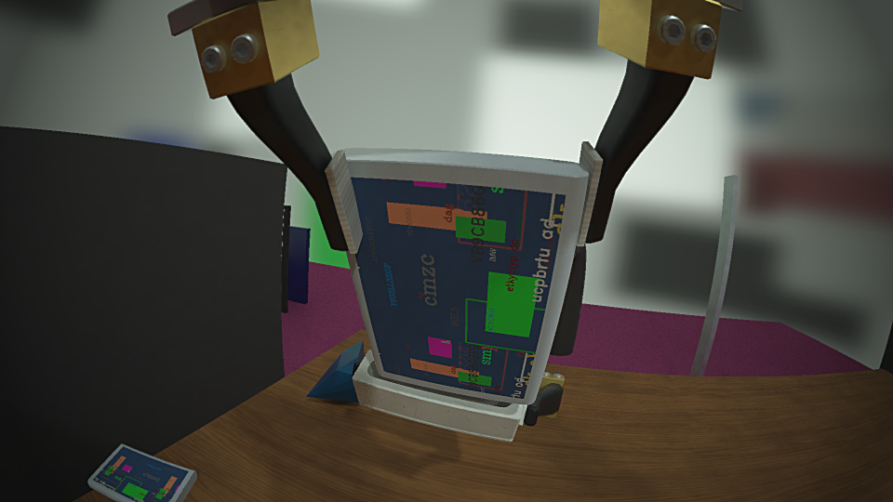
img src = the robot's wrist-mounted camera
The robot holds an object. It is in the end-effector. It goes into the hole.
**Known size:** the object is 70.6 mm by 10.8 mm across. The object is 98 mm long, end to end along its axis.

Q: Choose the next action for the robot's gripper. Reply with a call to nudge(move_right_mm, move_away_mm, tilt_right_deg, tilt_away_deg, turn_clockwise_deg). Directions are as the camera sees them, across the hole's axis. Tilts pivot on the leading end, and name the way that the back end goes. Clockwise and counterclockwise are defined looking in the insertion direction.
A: nudge(-7.4, 8.4, 3, 3, 0)
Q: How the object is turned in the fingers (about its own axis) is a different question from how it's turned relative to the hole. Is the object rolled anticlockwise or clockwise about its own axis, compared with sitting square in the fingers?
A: clockwise
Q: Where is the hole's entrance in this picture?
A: (438, 383)
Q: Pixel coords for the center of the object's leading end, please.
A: (454, 382)
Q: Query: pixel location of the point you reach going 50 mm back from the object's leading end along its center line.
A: (452, 298)
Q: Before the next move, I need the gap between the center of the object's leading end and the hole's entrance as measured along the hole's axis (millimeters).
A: 12 mm
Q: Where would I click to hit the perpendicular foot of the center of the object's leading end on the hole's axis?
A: (438, 367)
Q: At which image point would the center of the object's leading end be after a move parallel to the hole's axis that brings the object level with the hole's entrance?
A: (453, 398)
